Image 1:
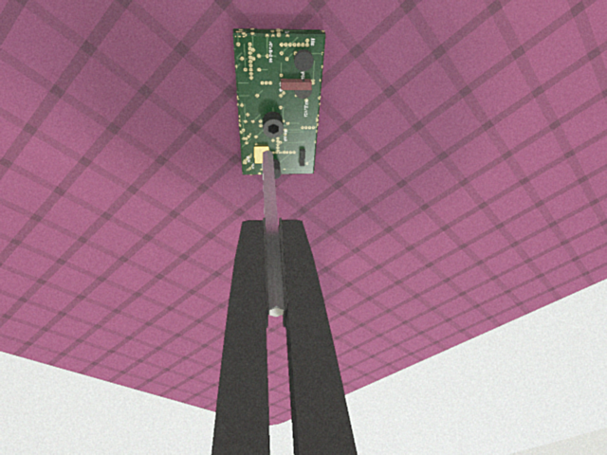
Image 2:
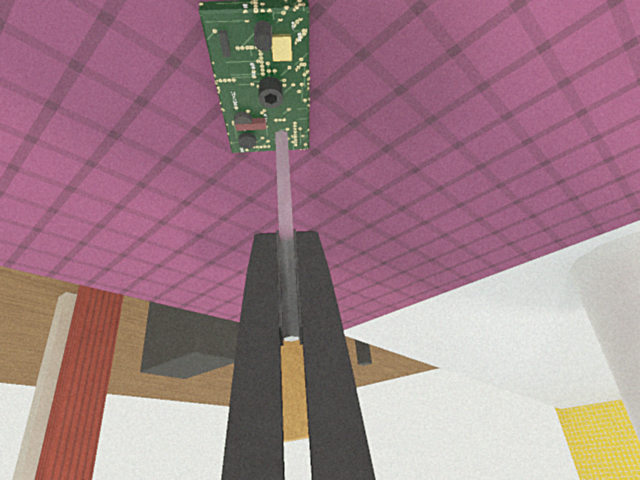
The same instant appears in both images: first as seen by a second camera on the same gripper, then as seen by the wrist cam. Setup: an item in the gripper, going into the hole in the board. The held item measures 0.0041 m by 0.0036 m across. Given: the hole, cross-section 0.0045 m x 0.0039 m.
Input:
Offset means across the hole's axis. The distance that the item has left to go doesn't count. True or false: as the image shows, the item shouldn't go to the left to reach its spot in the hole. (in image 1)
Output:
True
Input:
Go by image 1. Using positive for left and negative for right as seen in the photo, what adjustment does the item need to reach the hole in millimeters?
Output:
-2.8 mm
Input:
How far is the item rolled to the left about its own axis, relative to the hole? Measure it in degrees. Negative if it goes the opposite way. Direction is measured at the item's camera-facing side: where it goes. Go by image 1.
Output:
-1
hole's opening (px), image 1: (273, 128)
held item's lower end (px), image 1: (267, 154)
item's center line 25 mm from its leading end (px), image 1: (270, 203)
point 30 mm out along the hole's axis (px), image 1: (277, 179)
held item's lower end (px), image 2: (281, 134)
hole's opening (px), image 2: (270, 98)
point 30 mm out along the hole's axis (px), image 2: (273, 172)
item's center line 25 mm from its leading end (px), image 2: (284, 202)
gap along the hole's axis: 15.9 mm
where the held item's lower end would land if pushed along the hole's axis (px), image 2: (279, 98)
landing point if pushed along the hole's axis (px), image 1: (265, 129)
